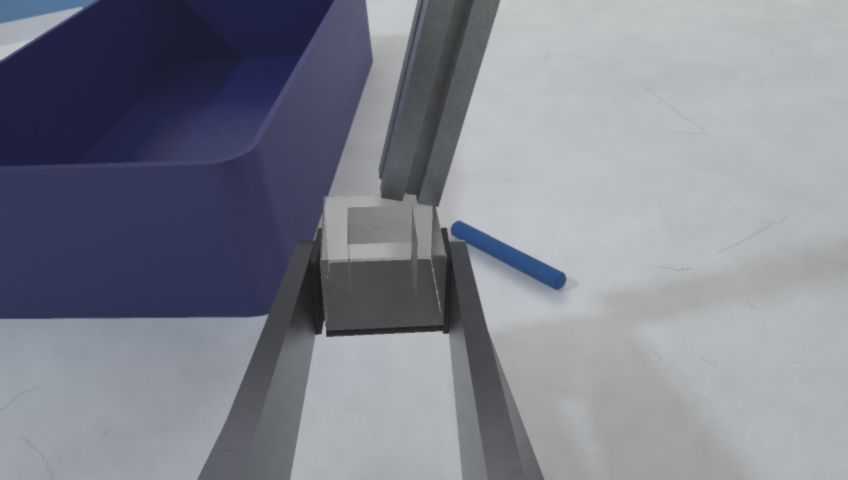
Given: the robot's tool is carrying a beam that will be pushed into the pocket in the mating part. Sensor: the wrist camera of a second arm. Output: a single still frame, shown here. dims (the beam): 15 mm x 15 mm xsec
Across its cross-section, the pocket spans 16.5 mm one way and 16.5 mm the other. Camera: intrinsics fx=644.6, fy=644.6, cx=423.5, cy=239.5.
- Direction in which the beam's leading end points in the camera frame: [-0.24, 0.80, 0.54]
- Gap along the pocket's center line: 1.9 mm
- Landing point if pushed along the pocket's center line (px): (407, 193)
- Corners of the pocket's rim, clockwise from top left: (347, 207), (412, 205), (417, 241), (347, 244)
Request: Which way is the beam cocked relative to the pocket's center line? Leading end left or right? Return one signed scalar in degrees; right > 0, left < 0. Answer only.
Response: -12
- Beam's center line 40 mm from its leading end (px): (446, 39)
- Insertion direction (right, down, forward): [-0.02, 0.82, 0.57]
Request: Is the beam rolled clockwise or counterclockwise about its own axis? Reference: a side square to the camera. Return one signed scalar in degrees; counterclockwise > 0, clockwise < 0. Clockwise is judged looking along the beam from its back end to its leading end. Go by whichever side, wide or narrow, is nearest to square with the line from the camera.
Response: +12
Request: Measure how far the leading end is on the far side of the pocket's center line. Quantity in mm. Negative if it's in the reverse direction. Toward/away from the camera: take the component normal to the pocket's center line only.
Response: +14.7
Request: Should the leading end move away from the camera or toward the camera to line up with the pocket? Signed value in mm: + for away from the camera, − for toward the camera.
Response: -14.7
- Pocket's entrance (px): (381, 224)
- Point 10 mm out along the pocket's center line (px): (380, 188)
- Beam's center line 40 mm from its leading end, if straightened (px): (409, 34)
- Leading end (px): (407, 187)
